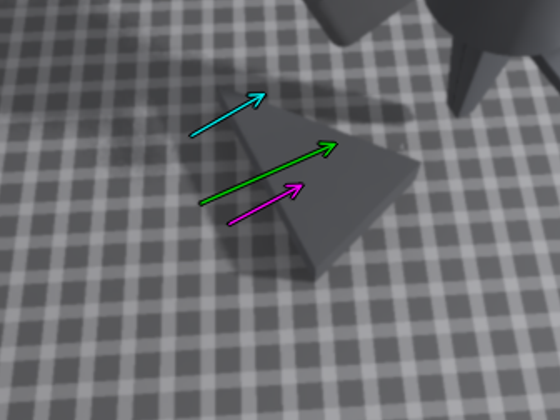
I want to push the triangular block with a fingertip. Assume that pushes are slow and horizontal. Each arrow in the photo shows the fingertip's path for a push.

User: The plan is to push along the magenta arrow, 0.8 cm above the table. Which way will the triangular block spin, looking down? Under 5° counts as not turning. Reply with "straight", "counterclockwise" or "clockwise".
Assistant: straight
